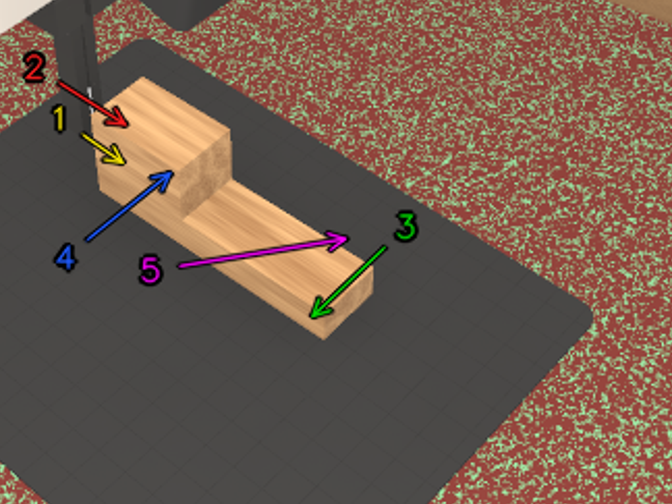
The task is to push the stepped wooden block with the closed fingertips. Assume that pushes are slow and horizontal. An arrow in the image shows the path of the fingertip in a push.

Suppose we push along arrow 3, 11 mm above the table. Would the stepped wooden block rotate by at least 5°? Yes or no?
Yes
